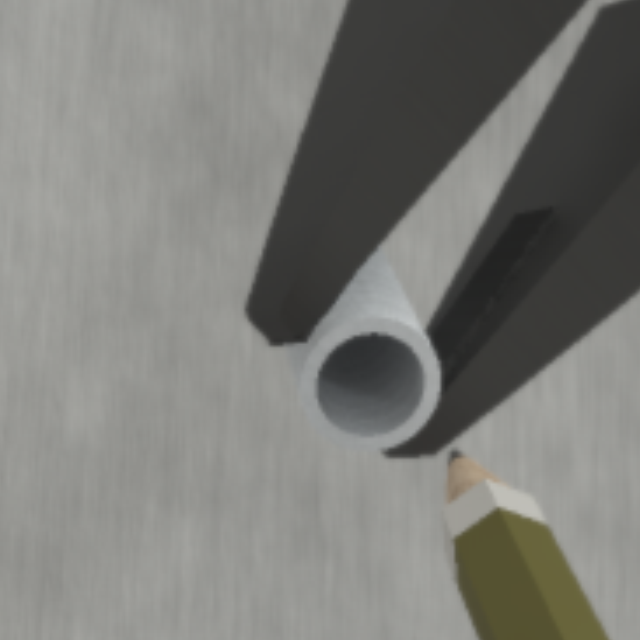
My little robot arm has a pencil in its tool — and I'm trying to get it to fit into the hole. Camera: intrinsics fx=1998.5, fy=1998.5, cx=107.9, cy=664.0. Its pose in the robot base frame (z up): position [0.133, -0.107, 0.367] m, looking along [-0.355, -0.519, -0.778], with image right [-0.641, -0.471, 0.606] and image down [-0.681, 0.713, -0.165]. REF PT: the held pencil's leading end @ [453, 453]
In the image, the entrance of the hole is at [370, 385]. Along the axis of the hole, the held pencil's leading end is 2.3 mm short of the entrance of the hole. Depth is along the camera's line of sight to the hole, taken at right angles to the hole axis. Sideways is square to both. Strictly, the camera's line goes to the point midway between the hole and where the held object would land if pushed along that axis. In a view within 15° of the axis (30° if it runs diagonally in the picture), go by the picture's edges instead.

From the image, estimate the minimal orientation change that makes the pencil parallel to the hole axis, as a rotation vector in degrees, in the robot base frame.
[0, 0, 0]
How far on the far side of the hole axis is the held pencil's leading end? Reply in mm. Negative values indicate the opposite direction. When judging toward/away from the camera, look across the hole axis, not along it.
9.6
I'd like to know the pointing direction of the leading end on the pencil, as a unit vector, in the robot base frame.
[0.00, -0.78, -0.63]
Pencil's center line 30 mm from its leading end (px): [510, 573]
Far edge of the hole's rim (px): [390, 431]
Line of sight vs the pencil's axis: 23°
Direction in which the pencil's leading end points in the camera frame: [-0.01, -0.45, 0.89]
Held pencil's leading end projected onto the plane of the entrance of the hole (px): [450, 445]
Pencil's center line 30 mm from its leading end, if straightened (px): [510, 573]
